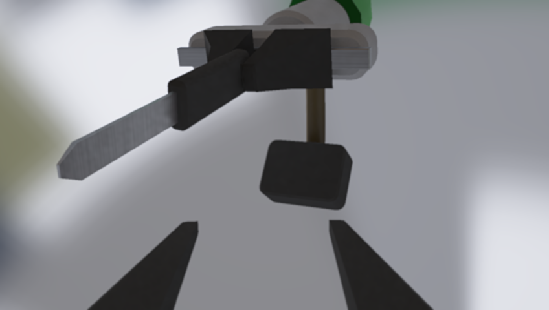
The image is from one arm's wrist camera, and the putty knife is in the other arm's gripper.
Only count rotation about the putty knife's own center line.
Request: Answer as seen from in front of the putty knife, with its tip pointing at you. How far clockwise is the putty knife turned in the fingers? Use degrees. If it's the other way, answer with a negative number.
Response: 7
